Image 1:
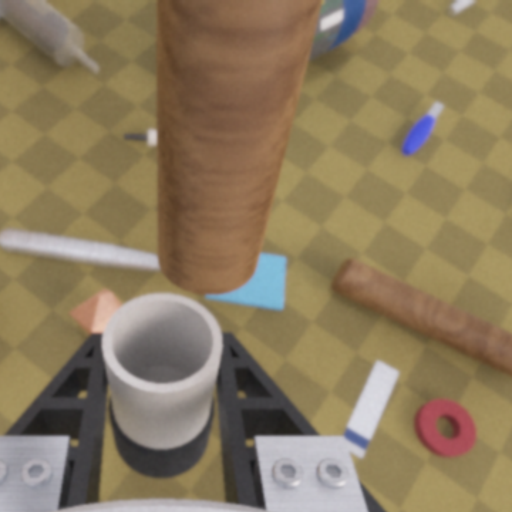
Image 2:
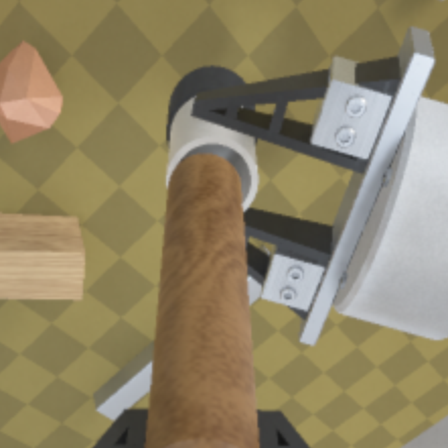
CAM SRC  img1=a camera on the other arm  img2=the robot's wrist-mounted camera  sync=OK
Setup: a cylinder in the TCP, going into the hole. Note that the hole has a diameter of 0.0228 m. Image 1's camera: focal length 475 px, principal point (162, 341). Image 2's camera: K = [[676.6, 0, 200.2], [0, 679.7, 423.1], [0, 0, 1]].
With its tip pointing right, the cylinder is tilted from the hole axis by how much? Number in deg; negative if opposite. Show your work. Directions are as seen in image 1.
Tip at (206, 264)
30 mm back along its center line: (224, 115)
If it were straight, that would be at (224, 115)
The difference has a component of 0.0 px left
At about 7.1 px/mm, that's 0.0 / 7.1 = 0.0 mm
Its rear end leans asin(0.0 / 30) = 0° that way
Final answer: 0
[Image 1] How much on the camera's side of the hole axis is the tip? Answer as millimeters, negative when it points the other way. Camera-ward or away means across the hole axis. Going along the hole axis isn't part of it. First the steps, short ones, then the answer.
Image 1: tip at (206, 264), hole at (162, 339)
Image 2: tip at (204, 185), hole at (212, 182)
Let g be the gap along the axis, d the offset away from image 1's camera, and s the offset to the right in image 1
s ≈ 8.1 mm
In image 1 it looks 14.7 mm out along the axis: 0.57 g + 0.82 d - 0.06 s = 14.7
In image 2 it looks -2.0 mm across the axis (right is positive): -0.96 d + 0.29 s = -2.0
Solving: g = 20.1 mm, d = 4.5 mm
Final answer: -4.5
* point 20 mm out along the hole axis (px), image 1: (162, 279)
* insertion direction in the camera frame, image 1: [-0.01, 0.56, 0.83]
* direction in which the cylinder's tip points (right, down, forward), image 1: [-0.01, 0.56, 0.83]
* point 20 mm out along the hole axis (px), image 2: (212, 217)
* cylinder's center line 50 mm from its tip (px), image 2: (203, 299)
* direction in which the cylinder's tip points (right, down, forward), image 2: [0.01, -0.72, 0.69]
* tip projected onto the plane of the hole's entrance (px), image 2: (204, 151)
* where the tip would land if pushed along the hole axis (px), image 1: (199, 325)
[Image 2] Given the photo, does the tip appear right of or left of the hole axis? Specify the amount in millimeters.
left, 2.1 mm
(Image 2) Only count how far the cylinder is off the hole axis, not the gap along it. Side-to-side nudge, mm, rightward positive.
2.1 mm
